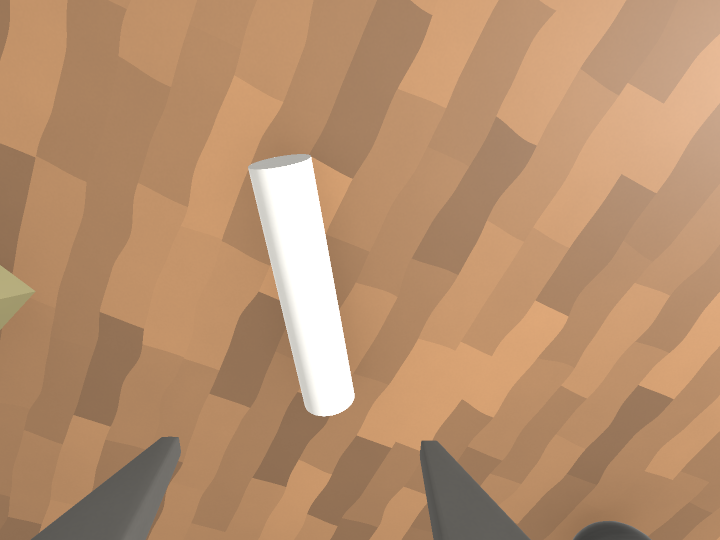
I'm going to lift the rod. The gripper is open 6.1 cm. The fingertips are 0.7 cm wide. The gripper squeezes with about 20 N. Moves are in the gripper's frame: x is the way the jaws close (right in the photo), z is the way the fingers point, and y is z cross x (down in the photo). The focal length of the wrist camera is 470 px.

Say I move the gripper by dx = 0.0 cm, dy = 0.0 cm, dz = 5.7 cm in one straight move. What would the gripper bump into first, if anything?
Nothing

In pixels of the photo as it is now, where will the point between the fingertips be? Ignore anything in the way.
(316, 329)

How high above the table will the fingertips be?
0.6 cm

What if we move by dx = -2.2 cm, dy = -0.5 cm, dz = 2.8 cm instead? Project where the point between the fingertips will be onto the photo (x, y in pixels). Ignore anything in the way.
(236, 362)

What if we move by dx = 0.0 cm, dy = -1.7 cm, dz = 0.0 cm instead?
(300, 392)

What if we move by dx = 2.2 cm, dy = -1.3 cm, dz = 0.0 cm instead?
(388, 408)

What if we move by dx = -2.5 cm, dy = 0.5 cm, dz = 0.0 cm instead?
(204, 458)

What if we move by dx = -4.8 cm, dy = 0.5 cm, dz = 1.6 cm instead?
(138, 415)
